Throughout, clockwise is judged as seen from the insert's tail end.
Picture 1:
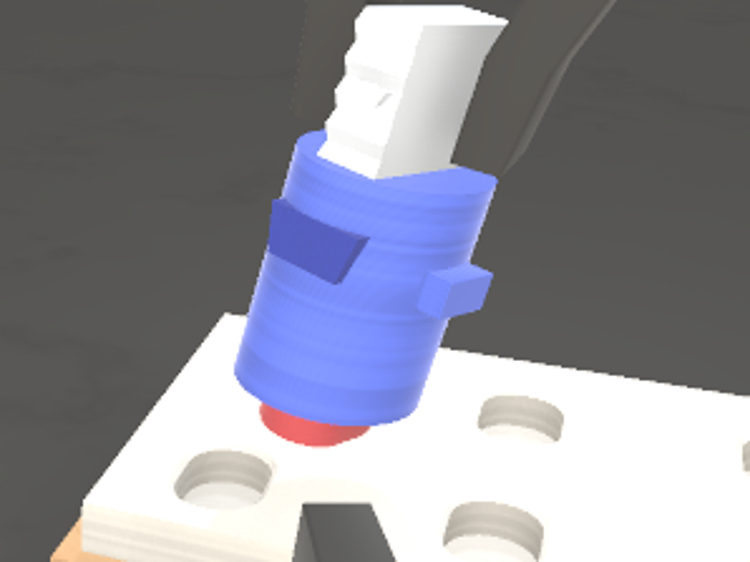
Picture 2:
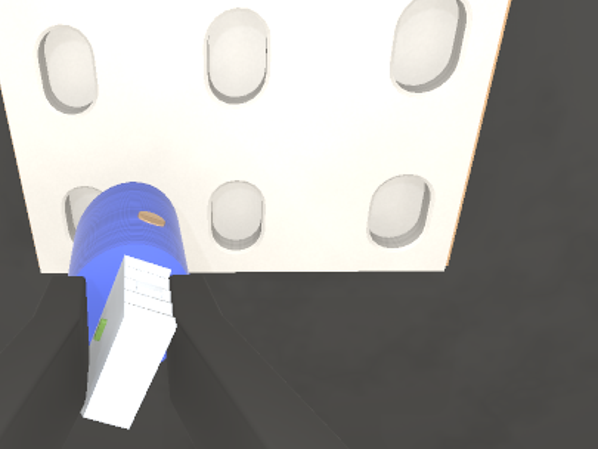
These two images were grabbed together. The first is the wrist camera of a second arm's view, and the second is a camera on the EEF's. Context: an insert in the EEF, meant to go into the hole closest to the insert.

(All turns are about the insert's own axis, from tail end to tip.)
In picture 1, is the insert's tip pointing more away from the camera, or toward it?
Away
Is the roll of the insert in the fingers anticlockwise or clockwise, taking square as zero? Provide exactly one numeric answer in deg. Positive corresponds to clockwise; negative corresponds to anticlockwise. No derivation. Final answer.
20
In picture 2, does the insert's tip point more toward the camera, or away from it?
Away
